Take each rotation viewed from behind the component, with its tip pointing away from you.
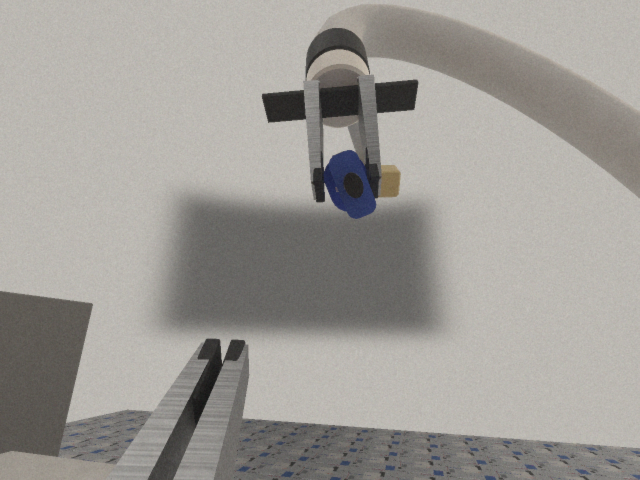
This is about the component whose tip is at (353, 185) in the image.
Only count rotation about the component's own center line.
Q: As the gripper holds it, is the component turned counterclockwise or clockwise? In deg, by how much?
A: 18.4° clockwise

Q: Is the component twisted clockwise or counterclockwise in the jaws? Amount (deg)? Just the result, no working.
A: 18.4° clockwise
